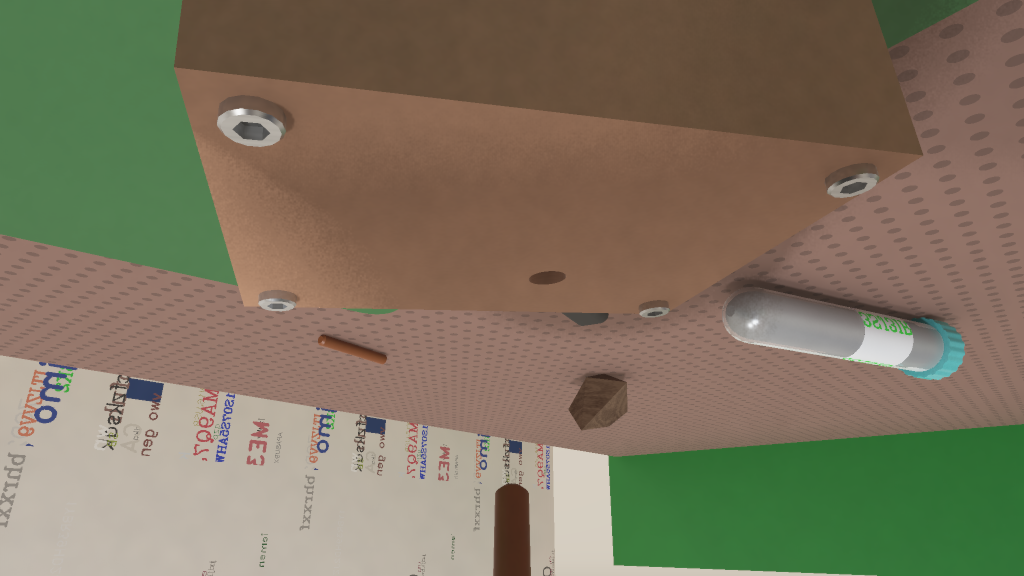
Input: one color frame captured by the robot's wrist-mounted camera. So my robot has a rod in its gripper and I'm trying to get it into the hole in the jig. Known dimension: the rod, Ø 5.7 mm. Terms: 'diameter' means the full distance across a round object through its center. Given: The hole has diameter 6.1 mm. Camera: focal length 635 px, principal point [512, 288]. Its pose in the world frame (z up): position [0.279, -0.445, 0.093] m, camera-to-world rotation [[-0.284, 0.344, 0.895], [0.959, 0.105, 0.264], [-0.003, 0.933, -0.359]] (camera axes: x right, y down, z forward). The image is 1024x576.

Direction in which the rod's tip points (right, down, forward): [0.00, -0.63, 0.78]
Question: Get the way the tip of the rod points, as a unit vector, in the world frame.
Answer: [0.48, 0.14, -0.87]
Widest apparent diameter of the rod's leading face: 22 px
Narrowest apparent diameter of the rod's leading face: 12 px
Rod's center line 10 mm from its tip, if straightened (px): [516, 553]
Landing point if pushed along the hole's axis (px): [499, 310]
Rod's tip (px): [512, 489]
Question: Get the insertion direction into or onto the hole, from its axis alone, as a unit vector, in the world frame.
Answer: [0.00, -0.08, -1.00]
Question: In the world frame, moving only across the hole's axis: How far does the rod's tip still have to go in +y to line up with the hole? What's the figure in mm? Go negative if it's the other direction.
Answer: 3.4
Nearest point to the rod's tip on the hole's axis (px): [567, 481]
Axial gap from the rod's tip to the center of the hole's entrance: 31.8 mm
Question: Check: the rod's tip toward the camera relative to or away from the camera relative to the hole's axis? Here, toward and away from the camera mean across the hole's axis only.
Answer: Away
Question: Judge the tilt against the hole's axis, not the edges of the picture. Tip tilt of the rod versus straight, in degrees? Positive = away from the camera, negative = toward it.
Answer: +31°
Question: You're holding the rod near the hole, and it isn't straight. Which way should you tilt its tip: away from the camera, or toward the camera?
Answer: toward
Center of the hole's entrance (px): [547, 278]
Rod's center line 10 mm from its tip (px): [512, 545]
